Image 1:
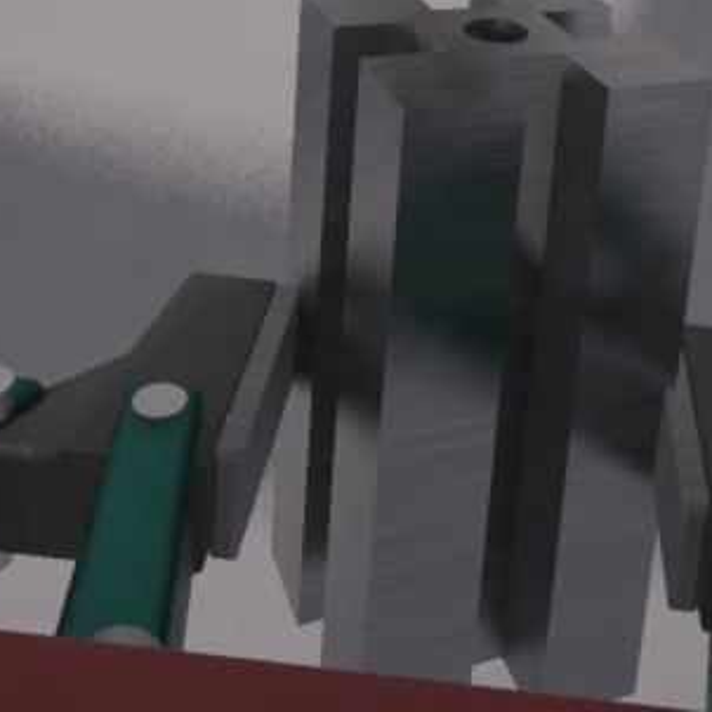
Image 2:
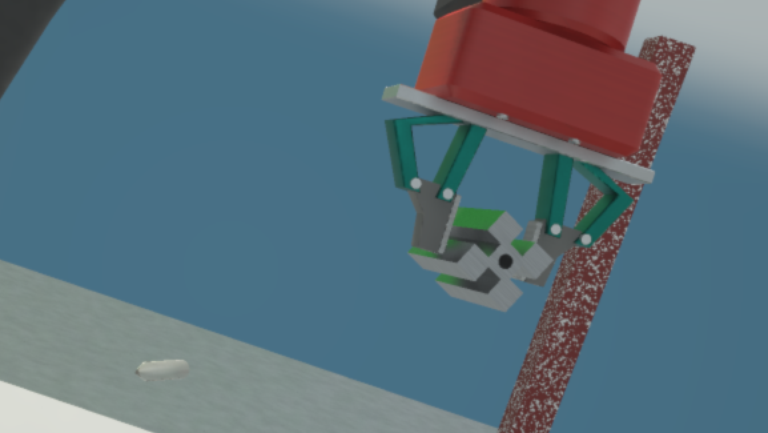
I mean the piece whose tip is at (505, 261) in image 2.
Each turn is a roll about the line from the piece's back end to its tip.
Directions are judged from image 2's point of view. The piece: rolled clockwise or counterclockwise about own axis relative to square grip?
Clockwise
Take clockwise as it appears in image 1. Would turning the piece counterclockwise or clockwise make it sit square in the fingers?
Clockwise
